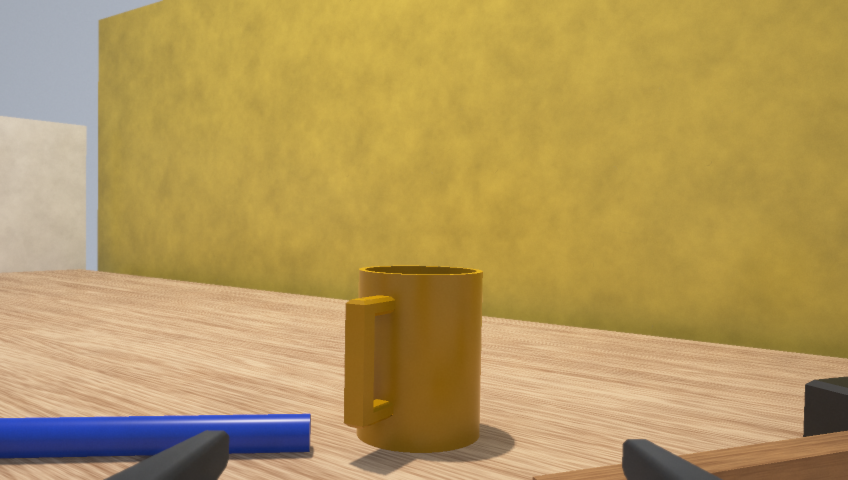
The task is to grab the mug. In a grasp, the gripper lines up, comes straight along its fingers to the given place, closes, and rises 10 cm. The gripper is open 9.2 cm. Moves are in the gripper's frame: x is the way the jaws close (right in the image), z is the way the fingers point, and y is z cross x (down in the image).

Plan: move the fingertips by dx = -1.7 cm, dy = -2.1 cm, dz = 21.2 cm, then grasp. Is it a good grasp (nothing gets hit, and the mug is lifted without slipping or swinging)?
No.

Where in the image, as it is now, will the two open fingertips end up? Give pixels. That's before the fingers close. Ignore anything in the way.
(310, 278) and (482, 282)

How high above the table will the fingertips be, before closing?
9.2 cm
